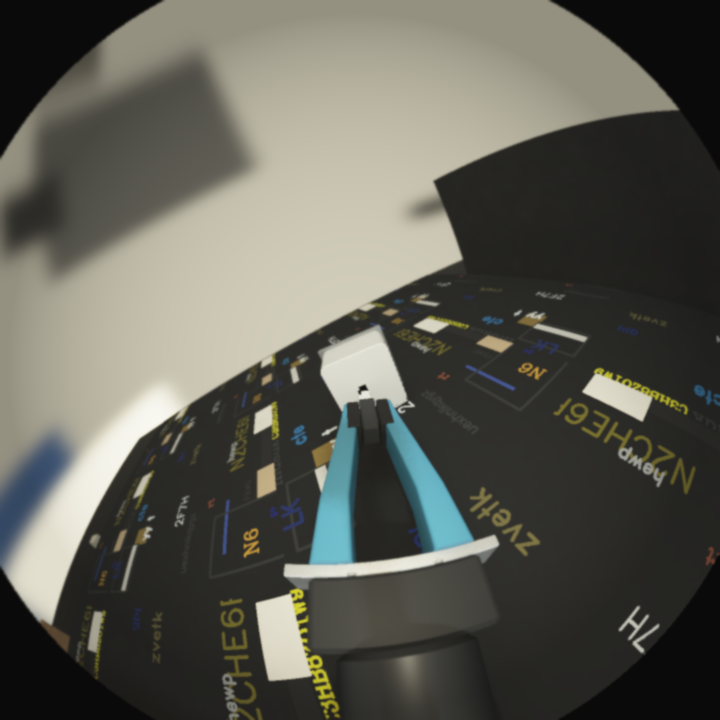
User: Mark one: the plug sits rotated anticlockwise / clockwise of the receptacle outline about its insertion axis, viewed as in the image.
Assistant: clockwise
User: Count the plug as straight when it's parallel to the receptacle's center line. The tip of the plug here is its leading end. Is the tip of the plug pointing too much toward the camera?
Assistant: No
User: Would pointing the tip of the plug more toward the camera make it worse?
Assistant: No
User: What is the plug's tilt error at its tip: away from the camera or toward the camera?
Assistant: The tip is off by 5° away from the camera.
